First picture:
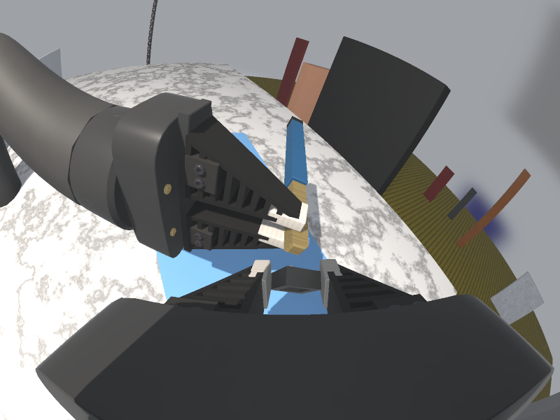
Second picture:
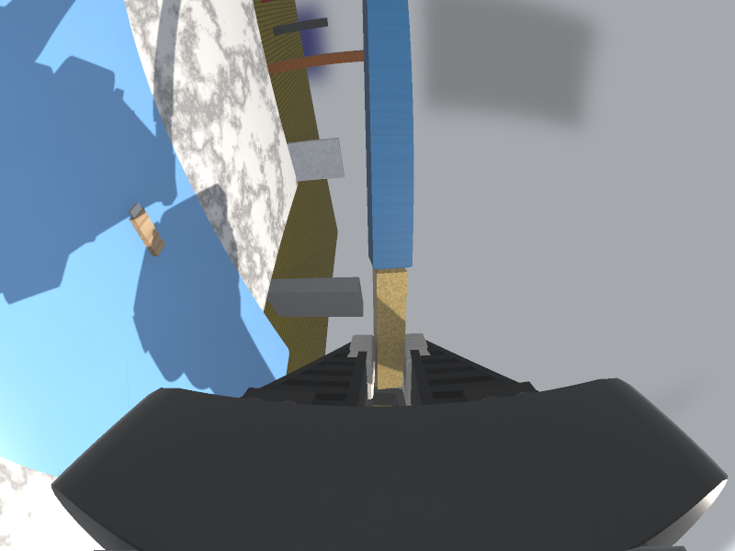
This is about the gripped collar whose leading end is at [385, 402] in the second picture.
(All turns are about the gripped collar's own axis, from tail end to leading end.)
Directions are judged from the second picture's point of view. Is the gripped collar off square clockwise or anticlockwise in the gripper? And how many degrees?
anticlockwise, 28°
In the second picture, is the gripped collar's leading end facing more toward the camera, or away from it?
toward
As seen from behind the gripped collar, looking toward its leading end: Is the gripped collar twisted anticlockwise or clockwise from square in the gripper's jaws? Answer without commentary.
clockwise
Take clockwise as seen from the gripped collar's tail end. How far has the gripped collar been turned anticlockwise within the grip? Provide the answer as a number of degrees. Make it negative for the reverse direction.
-28
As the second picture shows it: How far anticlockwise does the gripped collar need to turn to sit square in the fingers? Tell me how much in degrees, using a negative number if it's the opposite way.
-28
